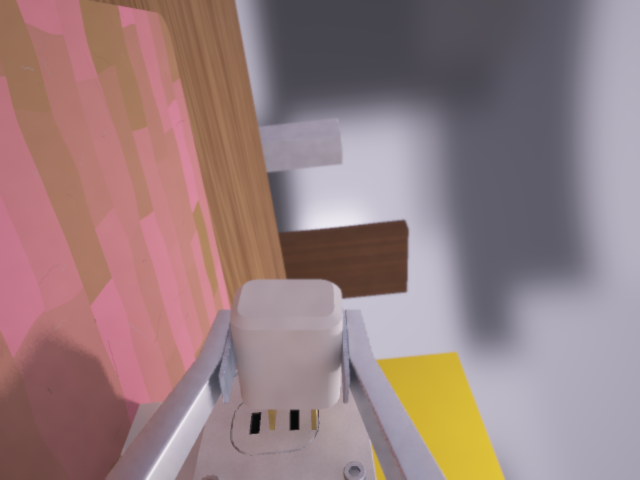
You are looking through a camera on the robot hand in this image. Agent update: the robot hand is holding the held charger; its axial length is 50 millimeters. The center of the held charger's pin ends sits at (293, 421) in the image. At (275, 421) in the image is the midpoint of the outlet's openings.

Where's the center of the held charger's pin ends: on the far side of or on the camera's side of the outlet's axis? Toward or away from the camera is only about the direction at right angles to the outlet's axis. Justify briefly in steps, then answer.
Tip at (293, 421), outlet at (275, 421)
Gap along the axis ≈ 2.8 mm
Pushed straight in, it lands at (294, 427)
Its miss has a component of 11.7 px towards the camera
Scale that way ≈ 2.65 px/mm
Offset = 11.7 / 2.65 = 4.4 mm
Answer: camera's side
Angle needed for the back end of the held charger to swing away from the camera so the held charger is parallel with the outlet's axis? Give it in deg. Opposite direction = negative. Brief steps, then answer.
Tip at (293, 421)
50 mm back along its center line: (287, 298)
If it were straight, that would be at (268, 294)
The difference has a component of 7.1 px towards the camera
At about 2.39 px/mm, that's 7.1 / 2.39 = 3.0 mm
Its back end leans asin(3.0 / 50) = 3° that way, so its tip points away from the camera
Answer: 3
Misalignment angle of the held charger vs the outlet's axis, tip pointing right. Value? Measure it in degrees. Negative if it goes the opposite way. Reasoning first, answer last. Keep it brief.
Tip at (293, 421)
50 mm back along its center line: (287, 298)
If it were straight, that would be at (268, 294)
The difference has a component of 17.1 px right
At about 3.97 px/mm, that's 17.1 / 3.97 = 4.3 mm
Its back end leans asin(4.3 / 50) = 5° that way, so its tip points left
Answer: -5
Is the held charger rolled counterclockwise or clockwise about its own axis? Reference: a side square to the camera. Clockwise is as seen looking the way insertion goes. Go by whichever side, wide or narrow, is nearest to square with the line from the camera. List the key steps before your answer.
Across its tip, its midline runs from (270, 421) to (316, 421)
Square to the camera, that would run from (270, 423) to (316, 419)
So it's rolled about 6° clockwise
Answer: clockwise
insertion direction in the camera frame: [0.10, 0.86, 0.51]
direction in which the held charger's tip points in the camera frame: [0.00, 0.84, 0.54]
